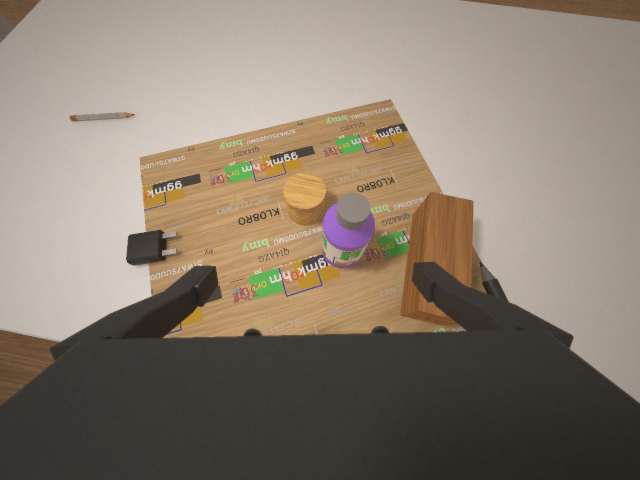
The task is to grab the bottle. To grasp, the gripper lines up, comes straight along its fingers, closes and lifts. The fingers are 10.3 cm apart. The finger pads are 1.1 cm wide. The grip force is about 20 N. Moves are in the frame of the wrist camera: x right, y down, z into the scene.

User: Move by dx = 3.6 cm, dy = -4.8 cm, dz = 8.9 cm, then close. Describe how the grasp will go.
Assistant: It's held firmly, and lifts cleanly.

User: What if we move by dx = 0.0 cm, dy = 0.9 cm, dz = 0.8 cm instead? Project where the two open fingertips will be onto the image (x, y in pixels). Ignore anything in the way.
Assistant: (223, 290) and (407, 286)

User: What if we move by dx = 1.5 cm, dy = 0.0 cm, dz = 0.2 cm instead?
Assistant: (247, 274) and (439, 271)

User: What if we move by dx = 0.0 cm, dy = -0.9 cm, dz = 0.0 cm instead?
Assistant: (217, 258) and (412, 255)

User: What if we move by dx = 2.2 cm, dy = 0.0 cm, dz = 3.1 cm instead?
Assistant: (271, 268) and (429, 265)
